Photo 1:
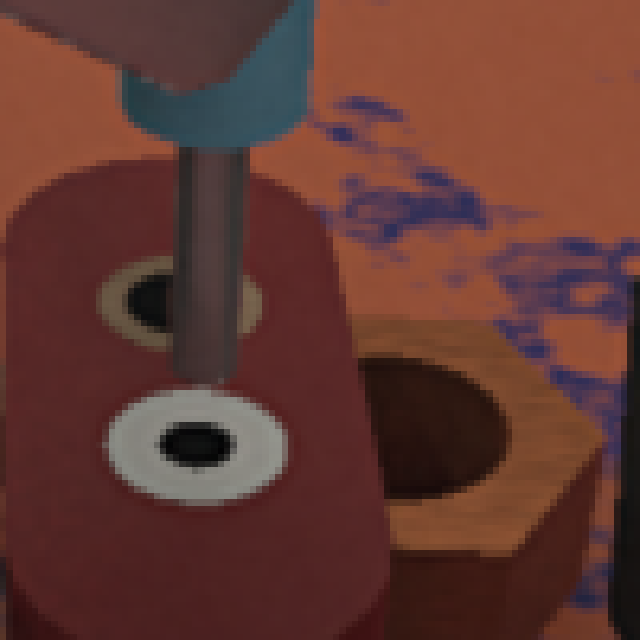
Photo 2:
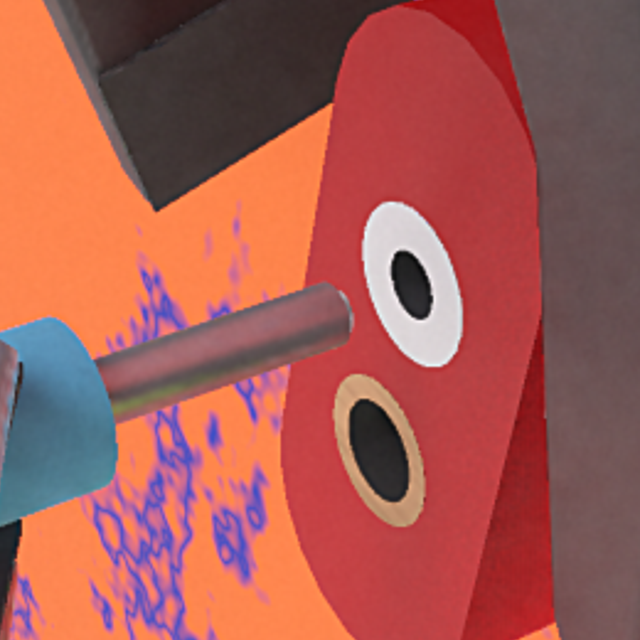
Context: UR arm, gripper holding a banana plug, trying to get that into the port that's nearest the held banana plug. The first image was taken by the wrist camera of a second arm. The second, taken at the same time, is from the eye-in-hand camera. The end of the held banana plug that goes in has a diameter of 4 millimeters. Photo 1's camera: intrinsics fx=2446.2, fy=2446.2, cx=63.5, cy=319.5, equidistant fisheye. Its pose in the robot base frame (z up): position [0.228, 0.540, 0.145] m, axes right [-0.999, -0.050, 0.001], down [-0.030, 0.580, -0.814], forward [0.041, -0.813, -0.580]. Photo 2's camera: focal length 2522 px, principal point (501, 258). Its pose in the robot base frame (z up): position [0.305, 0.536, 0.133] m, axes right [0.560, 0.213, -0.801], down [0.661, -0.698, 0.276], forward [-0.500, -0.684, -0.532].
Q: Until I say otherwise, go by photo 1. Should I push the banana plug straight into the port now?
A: Yes. It's lined up and straight, so guide it straight in.
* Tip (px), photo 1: (203, 372)
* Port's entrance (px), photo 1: (196, 445)
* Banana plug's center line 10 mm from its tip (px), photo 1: (209, 226)
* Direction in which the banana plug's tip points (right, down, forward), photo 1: [0.00, 0.81, 0.58]
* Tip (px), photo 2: (340, 311)
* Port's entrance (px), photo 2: (412, 284)
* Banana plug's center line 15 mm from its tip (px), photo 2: (120, 386)
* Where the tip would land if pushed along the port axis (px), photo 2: (408, 287)
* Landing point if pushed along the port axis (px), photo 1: (200, 440)
